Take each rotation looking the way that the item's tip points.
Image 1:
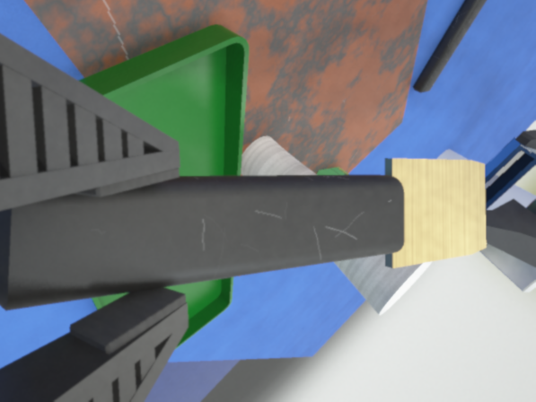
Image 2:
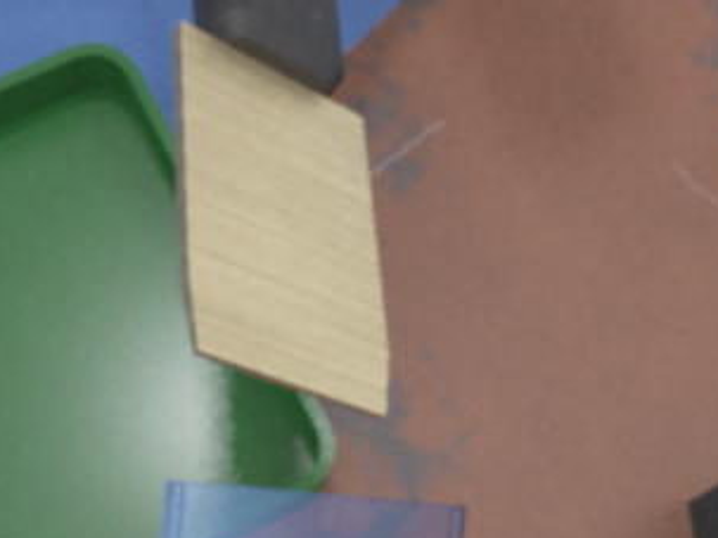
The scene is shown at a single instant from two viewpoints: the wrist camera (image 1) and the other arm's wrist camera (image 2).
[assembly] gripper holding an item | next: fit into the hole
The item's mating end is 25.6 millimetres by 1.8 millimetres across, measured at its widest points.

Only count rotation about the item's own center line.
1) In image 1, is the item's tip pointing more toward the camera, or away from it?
Away

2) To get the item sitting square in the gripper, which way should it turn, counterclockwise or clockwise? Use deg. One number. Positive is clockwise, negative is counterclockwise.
+3

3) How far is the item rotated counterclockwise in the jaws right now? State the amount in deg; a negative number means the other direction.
+3
